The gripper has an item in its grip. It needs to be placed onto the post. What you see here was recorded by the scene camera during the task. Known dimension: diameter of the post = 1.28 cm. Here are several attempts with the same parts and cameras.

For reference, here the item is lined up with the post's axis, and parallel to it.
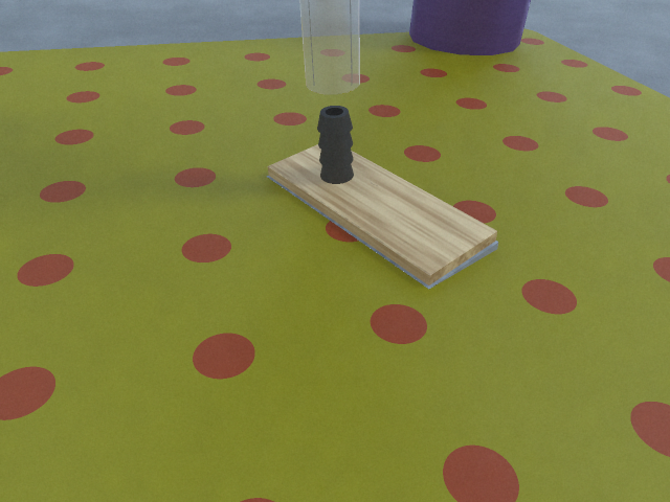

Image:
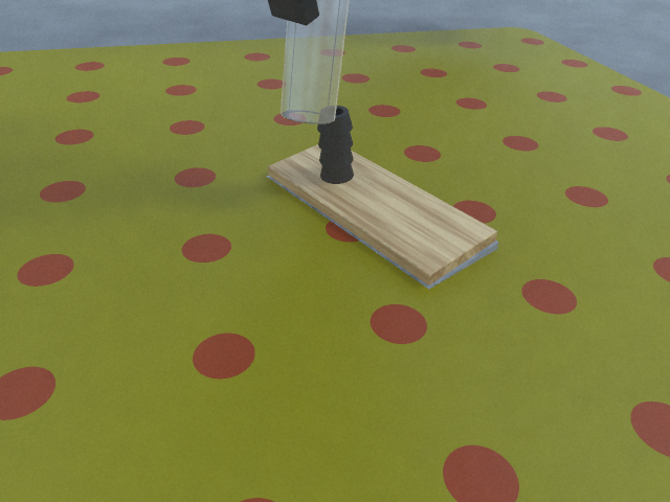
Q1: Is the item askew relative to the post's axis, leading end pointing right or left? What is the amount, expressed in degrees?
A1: left, 10°

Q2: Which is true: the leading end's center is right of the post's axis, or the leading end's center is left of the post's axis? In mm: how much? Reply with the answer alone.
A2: left, 9 mm

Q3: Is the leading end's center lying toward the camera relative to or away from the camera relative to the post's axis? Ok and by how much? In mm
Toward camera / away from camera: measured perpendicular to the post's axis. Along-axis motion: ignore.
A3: toward, 8 mm

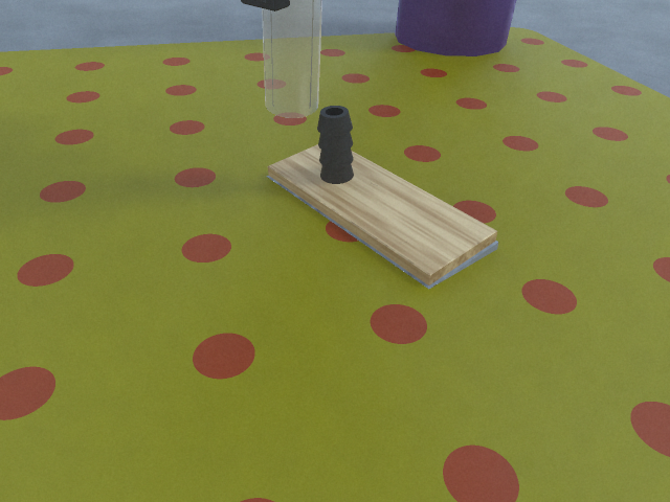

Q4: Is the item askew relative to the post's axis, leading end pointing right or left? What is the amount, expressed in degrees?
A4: left, 5°

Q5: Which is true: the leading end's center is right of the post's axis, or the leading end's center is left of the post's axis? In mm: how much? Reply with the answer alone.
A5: left, 15 mm

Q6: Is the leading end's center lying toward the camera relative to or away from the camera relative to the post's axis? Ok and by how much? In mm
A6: away, 1 mm

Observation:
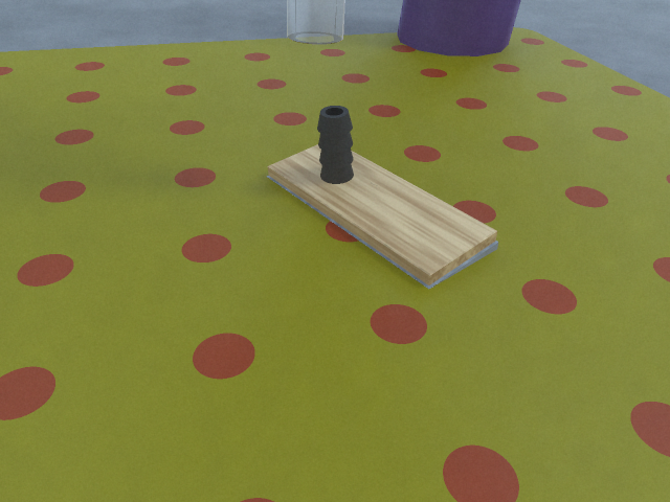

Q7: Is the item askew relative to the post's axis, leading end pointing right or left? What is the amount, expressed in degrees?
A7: left, 5°

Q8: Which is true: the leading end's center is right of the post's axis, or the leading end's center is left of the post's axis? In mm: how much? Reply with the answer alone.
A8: left, 5 mm

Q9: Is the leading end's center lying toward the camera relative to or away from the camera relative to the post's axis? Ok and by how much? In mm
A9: away, 4 mm

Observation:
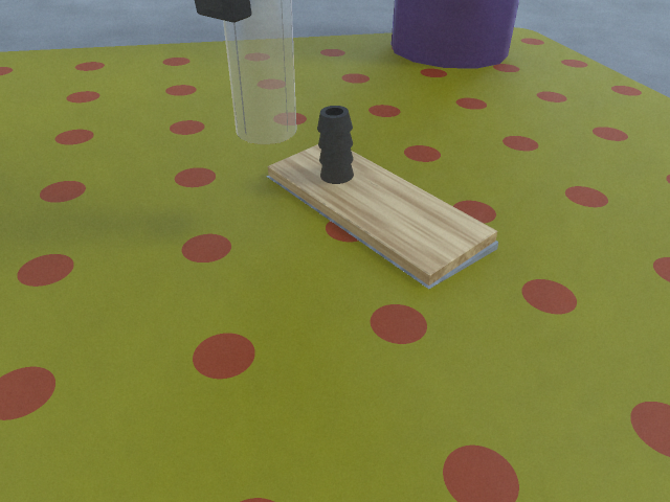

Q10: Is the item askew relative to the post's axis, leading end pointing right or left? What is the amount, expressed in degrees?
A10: left, 3°

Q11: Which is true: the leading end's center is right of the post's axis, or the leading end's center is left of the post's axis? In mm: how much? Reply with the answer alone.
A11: left, 23 mm

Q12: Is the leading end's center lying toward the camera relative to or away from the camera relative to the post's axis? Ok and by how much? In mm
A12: toward, 25 mm

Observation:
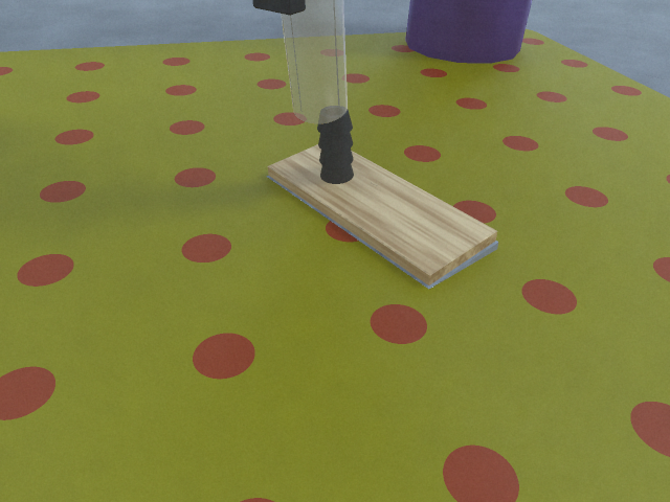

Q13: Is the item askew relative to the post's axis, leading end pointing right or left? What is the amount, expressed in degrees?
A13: right, 1°

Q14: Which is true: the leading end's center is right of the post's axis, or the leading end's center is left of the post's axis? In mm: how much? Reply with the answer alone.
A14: left, 5 mm

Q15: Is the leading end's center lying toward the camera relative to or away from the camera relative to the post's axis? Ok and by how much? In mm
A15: toward, 6 mm

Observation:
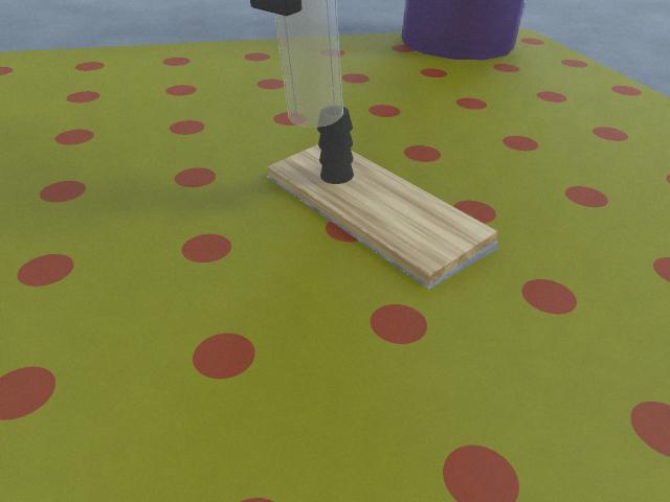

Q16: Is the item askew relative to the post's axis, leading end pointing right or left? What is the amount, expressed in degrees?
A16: right, 2°

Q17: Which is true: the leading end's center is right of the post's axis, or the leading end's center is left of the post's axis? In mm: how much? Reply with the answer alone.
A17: left, 6 mm

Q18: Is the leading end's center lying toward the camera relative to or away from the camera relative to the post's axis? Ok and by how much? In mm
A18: toward, 8 mm
